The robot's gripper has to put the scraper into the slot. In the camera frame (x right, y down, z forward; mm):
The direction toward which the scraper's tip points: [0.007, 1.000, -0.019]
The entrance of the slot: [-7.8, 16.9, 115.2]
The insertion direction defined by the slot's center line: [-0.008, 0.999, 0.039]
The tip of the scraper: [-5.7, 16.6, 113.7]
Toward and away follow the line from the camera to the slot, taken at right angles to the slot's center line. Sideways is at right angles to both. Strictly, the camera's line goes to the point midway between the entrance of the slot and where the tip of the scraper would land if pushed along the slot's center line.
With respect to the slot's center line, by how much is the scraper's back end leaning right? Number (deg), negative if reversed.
-1
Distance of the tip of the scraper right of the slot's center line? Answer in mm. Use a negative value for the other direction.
+2.0
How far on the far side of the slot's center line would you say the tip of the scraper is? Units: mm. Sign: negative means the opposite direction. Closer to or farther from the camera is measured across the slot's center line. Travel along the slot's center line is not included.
-1.6
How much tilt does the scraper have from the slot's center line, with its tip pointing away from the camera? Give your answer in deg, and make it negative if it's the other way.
-3
